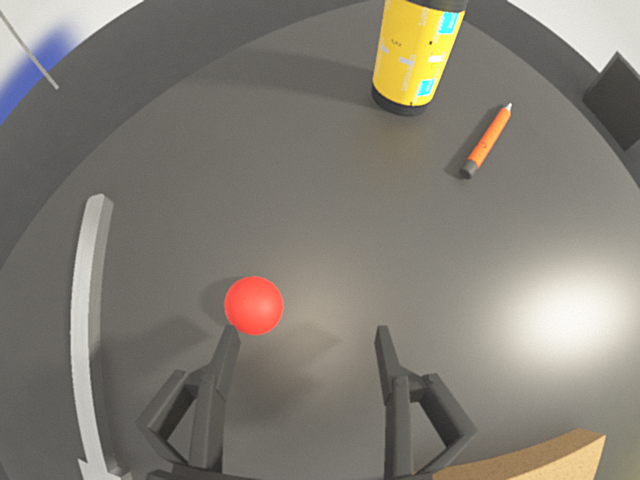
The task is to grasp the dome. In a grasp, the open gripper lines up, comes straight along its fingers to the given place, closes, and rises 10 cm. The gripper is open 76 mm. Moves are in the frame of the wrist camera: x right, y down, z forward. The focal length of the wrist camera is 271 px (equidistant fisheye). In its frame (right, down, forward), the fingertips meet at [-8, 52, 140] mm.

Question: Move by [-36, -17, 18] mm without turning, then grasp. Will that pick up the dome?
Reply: Yes.

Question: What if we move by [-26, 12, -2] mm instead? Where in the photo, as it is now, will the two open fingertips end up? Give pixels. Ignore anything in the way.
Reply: [197, 350] and [328, 357]

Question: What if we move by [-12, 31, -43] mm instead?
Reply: [195, 419] and [362, 430]

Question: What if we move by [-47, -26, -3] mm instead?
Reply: [160, 285] and [287, 290]

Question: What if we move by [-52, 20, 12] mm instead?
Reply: [173, 349] and [283, 360]

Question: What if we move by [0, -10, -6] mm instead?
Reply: [233, 321] and [378, 321]

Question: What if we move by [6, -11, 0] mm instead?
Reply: [246, 315] and [386, 315]

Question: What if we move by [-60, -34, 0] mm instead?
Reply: [145, 270] and [263, 274]
